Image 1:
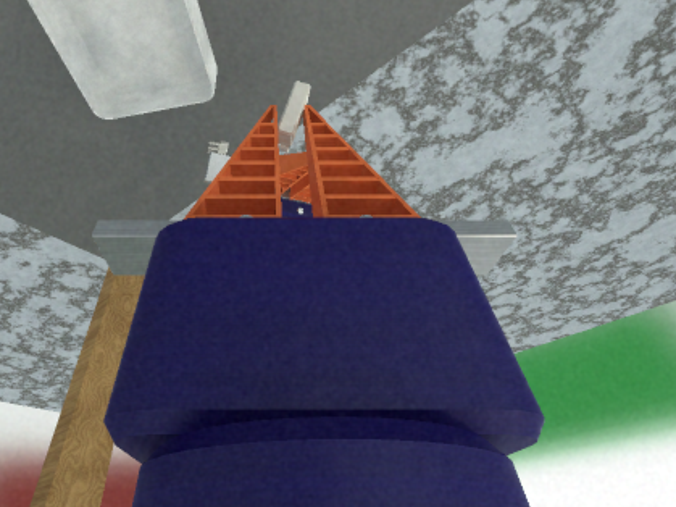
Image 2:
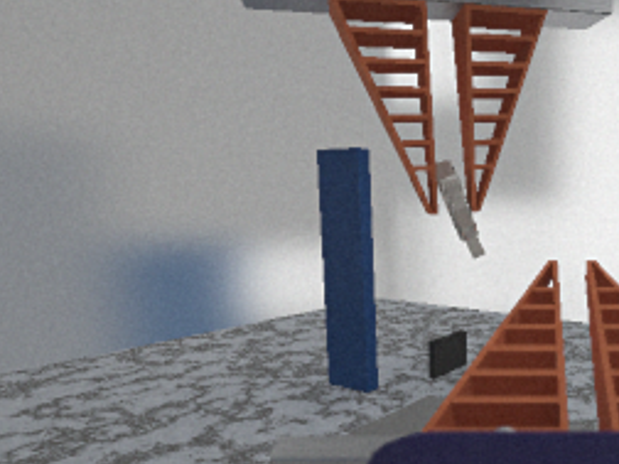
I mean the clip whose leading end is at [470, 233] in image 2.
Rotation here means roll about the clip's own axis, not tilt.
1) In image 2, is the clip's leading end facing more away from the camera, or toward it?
Toward
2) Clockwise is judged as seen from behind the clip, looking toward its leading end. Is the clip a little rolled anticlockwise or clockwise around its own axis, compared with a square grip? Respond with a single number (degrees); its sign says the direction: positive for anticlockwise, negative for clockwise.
-20
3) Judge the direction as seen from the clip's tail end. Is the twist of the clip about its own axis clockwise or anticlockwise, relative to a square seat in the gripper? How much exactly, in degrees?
Clockwise, 20°
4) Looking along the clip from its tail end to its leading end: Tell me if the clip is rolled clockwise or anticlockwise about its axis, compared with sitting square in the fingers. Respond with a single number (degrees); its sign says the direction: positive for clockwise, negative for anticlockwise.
20
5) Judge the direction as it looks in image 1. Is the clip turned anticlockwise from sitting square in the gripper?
No
